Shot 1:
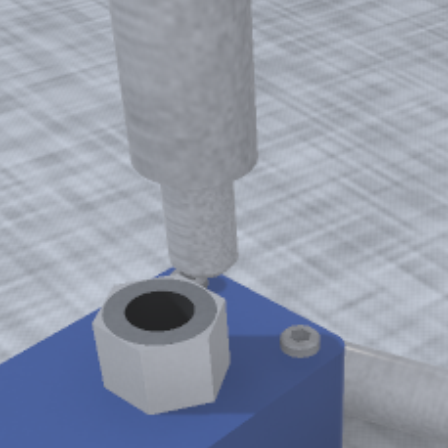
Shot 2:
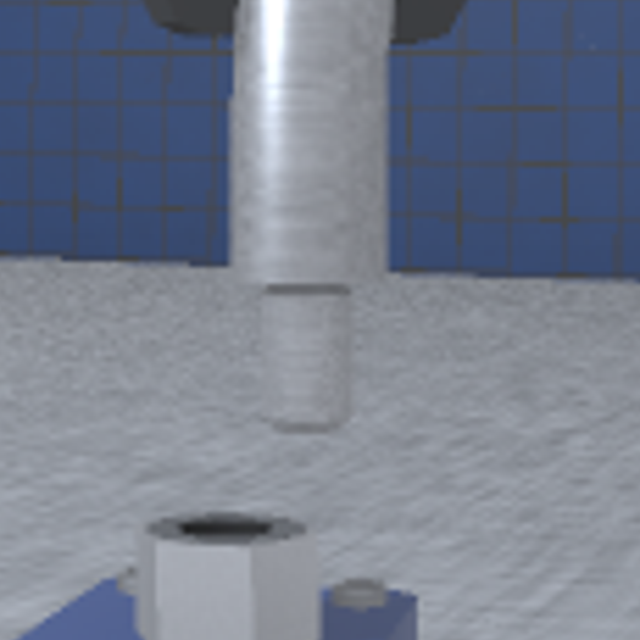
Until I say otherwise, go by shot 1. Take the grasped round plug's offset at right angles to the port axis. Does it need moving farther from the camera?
Yes.
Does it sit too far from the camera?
No.
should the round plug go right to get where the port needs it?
no
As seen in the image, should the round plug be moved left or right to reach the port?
Left
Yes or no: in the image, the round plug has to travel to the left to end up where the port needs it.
Yes
